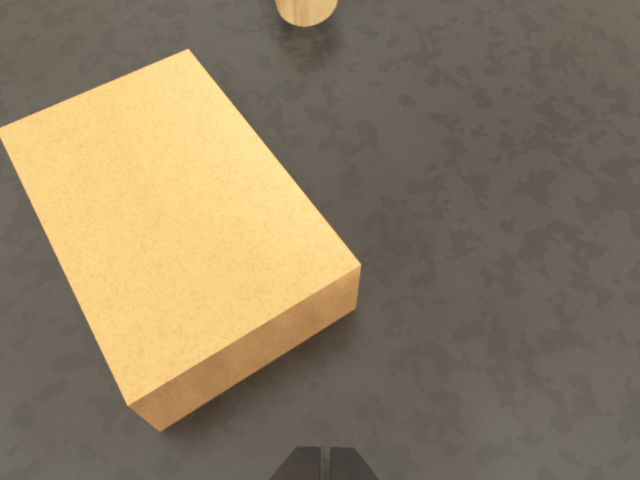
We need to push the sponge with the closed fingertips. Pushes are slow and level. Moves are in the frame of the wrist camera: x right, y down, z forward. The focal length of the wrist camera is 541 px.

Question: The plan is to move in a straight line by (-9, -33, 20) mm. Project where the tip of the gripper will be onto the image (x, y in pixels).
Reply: (290, 293)

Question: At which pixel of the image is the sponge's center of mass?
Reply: (175, 218)

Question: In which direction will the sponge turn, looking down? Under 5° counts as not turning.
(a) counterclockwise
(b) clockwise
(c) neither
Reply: a

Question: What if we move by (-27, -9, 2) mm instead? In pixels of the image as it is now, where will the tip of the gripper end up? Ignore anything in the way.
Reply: (203, 409)

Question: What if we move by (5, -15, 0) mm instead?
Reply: (349, 388)
